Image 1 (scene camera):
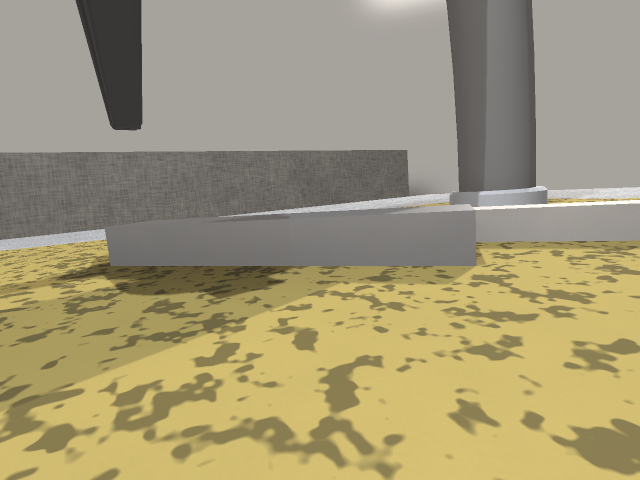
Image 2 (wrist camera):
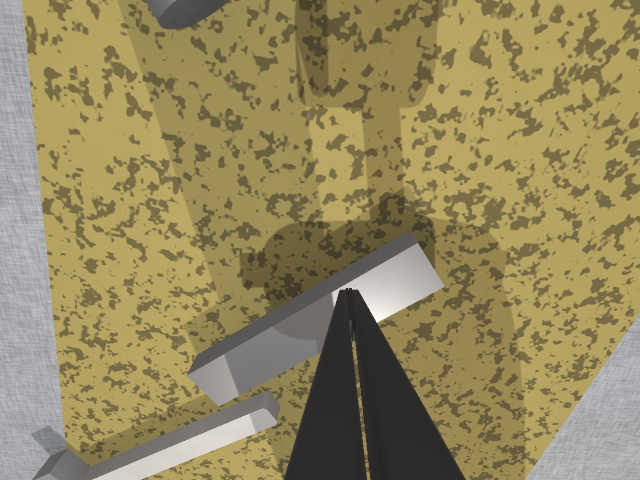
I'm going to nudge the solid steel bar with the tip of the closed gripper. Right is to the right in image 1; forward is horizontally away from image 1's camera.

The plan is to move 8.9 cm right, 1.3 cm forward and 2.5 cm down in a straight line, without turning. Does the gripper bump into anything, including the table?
No.
